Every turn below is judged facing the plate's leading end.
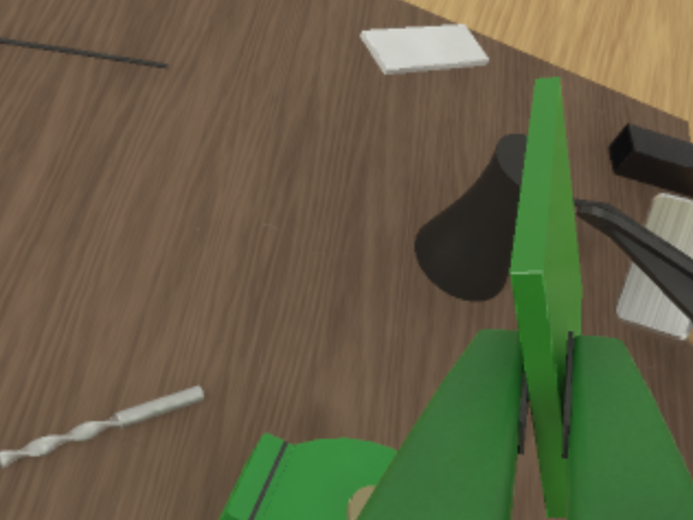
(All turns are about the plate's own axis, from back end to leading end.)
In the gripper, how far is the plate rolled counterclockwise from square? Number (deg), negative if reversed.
-9
